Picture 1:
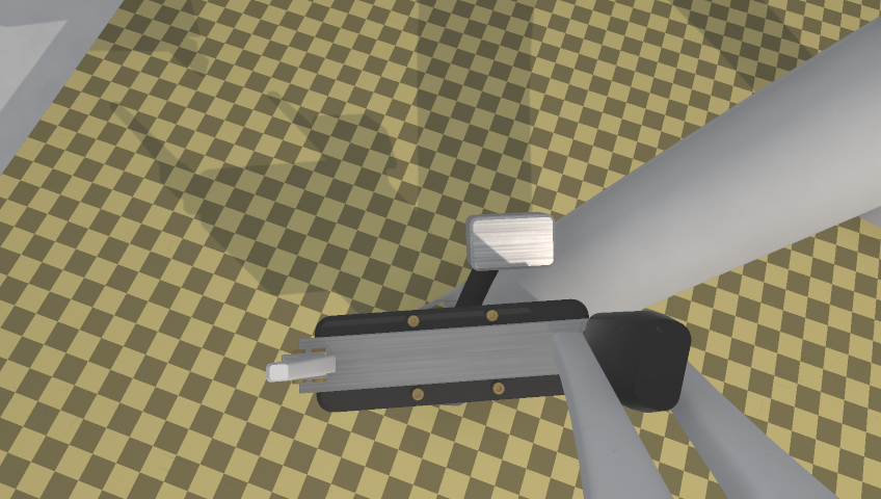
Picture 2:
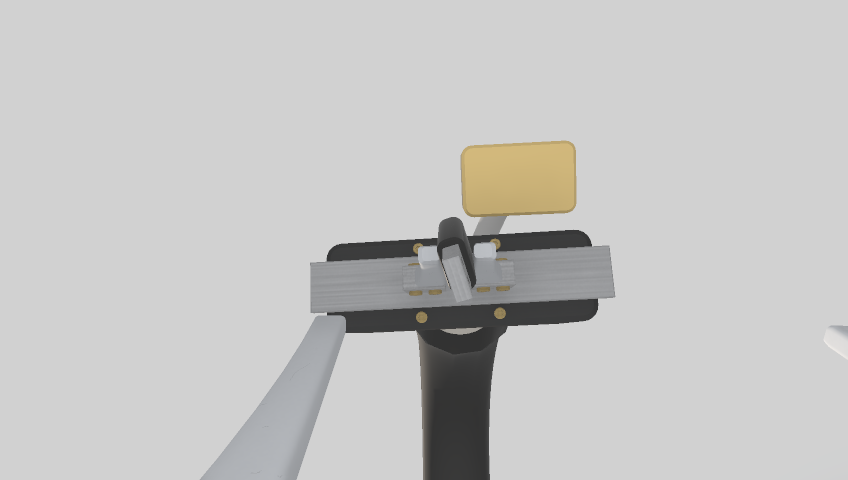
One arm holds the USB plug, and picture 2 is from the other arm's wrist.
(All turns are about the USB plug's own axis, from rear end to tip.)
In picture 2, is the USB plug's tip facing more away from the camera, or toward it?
Toward
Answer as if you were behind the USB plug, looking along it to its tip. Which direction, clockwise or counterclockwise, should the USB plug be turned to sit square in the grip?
Counterclockwise
